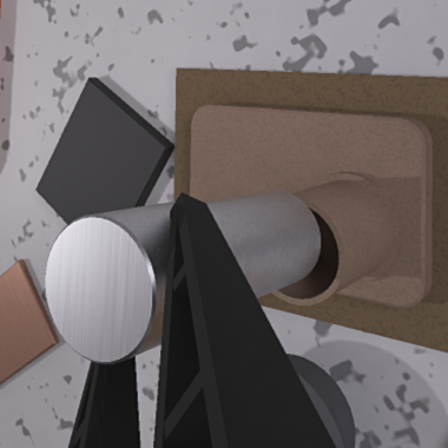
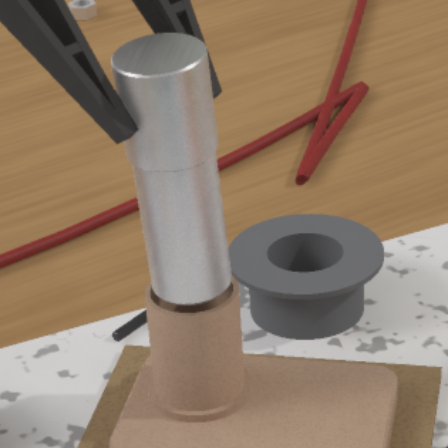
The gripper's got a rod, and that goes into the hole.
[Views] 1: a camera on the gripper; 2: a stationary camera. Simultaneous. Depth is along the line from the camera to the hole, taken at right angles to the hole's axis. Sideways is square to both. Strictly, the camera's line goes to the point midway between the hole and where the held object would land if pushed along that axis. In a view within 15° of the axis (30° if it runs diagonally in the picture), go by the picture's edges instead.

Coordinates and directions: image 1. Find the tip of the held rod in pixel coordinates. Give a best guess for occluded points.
(281, 235)
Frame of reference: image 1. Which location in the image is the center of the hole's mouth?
(294, 250)
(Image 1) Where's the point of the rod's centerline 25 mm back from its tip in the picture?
(232, 249)
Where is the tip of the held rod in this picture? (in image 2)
(192, 285)
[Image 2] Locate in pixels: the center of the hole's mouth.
(191, 290)
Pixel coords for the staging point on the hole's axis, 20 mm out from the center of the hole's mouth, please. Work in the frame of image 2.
(186, 230)
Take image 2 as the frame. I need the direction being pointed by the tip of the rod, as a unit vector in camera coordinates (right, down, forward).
[0.10, 0.82, 0.56]
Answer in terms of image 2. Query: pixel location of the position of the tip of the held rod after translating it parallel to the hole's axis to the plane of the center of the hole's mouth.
(193, 298)
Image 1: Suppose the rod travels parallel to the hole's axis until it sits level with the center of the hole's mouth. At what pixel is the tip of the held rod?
(289, 232)
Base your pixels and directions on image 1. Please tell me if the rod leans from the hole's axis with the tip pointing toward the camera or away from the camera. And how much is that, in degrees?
4° away
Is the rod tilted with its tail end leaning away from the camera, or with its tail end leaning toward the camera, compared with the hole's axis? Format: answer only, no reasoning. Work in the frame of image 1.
Toward
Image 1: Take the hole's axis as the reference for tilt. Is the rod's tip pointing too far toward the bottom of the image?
Yes
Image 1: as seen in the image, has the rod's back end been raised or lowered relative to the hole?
it's been raised.
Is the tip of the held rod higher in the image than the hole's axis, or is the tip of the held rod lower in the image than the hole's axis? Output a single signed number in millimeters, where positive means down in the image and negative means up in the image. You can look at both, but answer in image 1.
-5
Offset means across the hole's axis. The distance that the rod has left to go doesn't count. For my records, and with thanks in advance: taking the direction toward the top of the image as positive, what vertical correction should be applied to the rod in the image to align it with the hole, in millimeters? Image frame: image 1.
-5 mm
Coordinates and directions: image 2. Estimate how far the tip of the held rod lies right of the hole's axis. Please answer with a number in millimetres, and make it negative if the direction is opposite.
0
